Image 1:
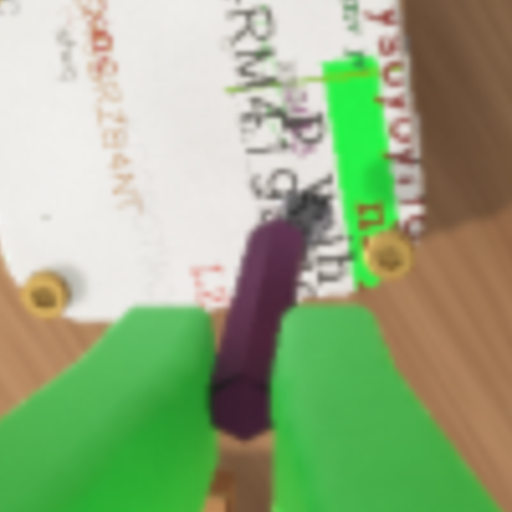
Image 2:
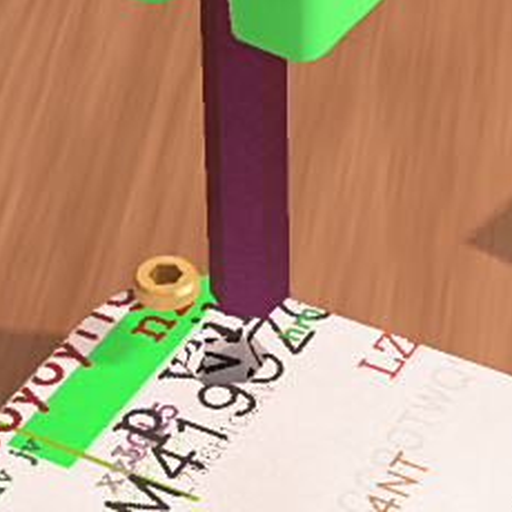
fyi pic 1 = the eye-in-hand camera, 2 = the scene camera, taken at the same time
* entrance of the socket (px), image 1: x=306, y=218
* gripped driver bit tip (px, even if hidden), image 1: x=276, y=244
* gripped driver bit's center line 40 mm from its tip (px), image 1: x=247, y=383
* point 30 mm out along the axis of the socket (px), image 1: x=290, y=308
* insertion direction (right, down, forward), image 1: [0.02, -0.34, 0.94]
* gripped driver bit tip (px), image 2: x=249, y=297
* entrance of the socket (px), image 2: x=224, y=356
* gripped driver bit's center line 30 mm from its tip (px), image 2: x=243, y=47
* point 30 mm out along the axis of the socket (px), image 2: x=217, y=115
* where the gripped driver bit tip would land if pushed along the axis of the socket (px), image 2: x=251, y=368
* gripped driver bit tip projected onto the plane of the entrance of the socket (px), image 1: x=282, y=219
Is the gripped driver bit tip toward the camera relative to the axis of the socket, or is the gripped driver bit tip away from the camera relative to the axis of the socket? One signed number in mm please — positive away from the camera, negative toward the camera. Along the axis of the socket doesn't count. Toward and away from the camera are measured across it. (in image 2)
-2
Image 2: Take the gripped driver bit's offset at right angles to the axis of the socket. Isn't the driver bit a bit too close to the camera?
Yes
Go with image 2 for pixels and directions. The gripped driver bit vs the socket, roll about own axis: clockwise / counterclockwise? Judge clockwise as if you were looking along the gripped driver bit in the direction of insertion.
clockwise
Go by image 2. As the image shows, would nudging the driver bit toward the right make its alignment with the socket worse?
Yes
